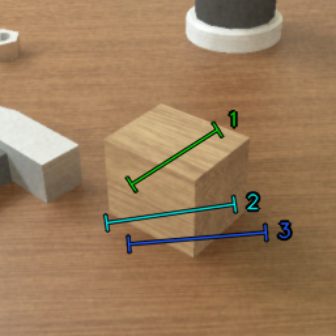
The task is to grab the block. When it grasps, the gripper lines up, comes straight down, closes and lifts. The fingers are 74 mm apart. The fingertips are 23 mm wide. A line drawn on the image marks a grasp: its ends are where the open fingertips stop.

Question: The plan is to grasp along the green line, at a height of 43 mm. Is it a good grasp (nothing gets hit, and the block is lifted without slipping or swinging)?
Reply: Yes
